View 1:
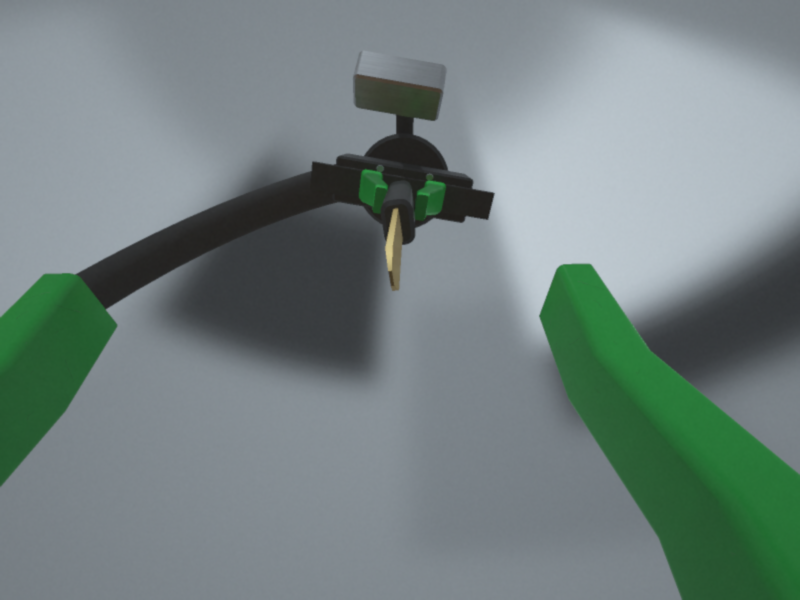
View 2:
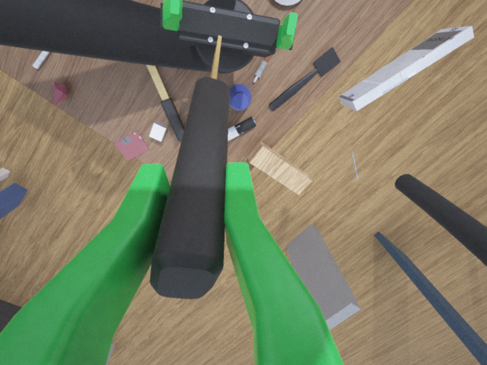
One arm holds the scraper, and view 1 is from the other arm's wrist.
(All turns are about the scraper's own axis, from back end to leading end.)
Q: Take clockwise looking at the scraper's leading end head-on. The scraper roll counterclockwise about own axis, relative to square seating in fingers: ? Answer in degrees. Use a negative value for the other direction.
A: 17.5
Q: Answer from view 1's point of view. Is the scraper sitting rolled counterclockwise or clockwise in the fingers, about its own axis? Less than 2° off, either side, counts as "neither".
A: counterclockwise
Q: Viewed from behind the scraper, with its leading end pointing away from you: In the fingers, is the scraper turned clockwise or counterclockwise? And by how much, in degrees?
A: 17.5° clockwise
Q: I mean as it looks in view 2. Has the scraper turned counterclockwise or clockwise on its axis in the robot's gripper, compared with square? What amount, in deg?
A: 17.5° clockwise
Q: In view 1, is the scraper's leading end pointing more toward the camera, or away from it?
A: toward
